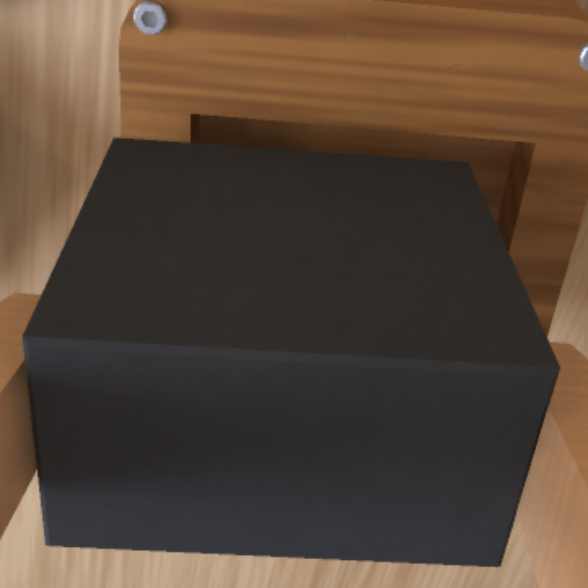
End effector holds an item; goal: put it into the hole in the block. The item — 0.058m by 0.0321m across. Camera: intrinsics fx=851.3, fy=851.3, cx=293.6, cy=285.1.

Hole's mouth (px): (352, 214)
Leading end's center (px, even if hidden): (285, 234)
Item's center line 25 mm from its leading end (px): (285, 314)
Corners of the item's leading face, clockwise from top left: (119, 140), (461, 164), (432, 317), (124, 298)
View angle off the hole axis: 28°
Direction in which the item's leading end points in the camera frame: [-0.01, -0.53, 0.85]
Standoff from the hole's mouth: 7.7 mm
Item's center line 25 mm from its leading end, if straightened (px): (278, 316)
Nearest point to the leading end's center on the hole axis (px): (353, 235)
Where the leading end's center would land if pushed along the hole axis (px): (287, 213)
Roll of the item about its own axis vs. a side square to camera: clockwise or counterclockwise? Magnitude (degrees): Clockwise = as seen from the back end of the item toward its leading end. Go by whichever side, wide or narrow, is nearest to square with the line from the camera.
4° clockwise
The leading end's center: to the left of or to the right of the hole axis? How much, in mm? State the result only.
11.8 mm left
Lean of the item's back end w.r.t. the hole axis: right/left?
Right
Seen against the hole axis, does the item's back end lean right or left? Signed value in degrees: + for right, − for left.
2
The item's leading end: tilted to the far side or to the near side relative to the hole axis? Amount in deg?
1° to the far side
